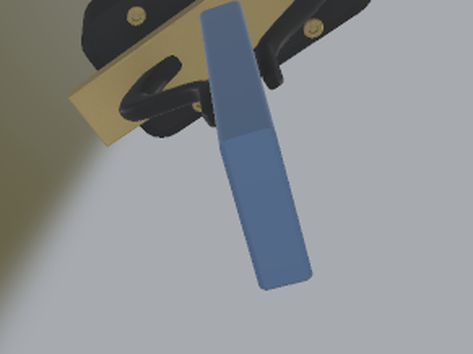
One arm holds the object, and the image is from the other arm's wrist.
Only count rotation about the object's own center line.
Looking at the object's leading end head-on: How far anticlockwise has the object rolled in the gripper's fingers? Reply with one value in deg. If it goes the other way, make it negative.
-18

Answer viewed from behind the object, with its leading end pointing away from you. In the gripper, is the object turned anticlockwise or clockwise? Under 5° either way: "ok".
anticlockwise

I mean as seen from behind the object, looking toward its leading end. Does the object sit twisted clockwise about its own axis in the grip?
no
